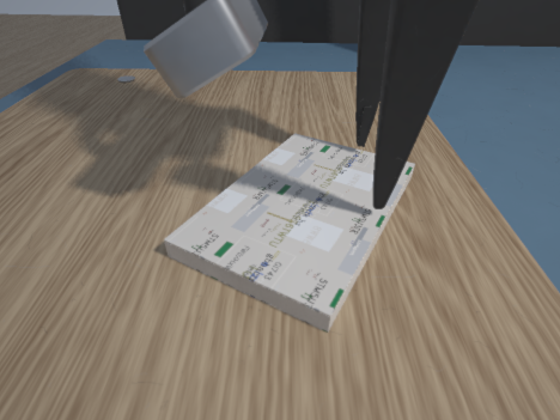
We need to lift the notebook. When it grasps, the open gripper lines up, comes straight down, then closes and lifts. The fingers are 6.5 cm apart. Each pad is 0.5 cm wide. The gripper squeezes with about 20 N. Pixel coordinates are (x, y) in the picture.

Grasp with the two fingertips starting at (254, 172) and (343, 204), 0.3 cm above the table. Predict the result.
A finger hits the notebook on the way in.
